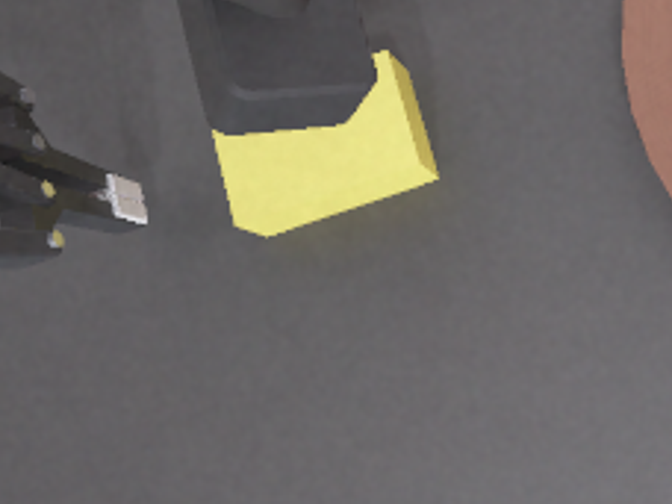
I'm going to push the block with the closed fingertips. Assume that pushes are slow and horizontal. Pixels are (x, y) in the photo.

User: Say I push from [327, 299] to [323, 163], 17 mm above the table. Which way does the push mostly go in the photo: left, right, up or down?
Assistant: up

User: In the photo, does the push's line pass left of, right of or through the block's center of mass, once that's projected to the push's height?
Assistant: Through it

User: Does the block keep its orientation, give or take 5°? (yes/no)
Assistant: yes
